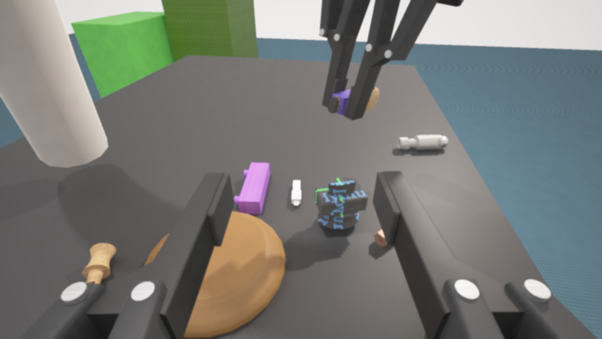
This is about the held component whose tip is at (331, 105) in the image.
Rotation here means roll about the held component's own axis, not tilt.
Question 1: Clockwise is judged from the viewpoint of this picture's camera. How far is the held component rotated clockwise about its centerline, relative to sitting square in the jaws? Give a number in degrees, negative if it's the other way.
-4
